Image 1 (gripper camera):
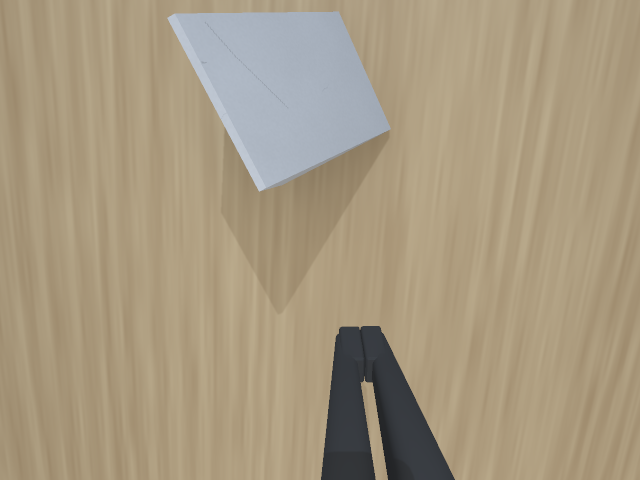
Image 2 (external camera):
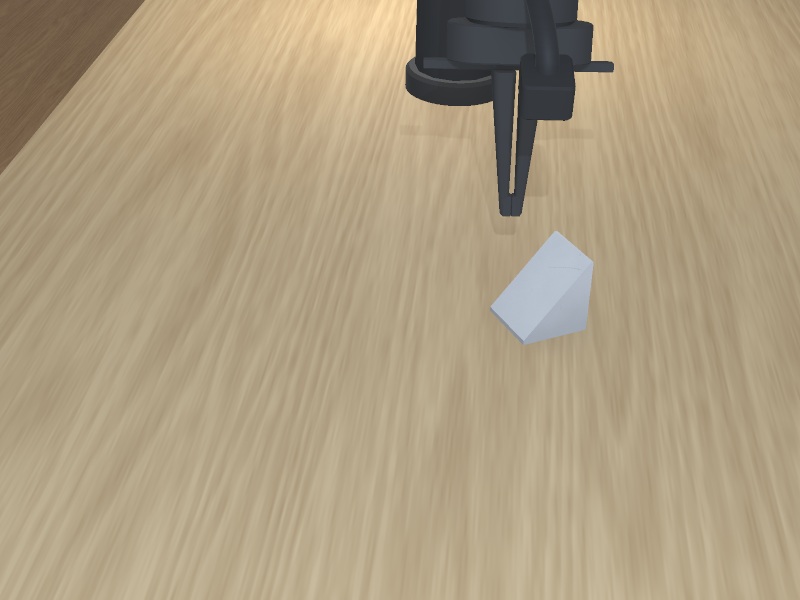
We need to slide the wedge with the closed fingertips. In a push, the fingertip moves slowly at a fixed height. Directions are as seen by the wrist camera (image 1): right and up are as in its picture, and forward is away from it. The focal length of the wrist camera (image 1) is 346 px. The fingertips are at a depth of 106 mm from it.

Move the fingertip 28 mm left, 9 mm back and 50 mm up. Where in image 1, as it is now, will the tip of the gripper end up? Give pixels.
(264, 166)

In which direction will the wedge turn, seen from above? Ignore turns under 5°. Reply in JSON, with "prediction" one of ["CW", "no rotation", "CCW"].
{"prediction": "CW"}
